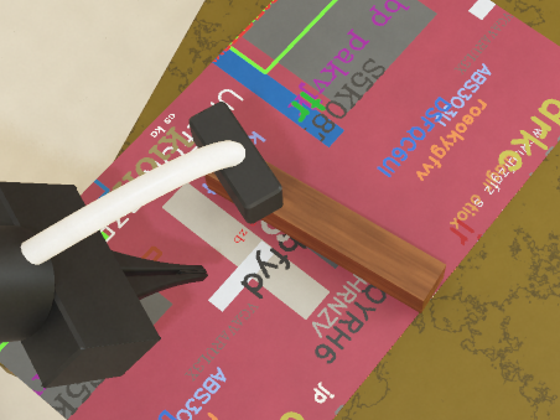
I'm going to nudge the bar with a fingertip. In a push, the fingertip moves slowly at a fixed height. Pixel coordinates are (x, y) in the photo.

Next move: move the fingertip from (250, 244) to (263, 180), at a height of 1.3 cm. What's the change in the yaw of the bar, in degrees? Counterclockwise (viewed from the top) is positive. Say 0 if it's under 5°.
-14
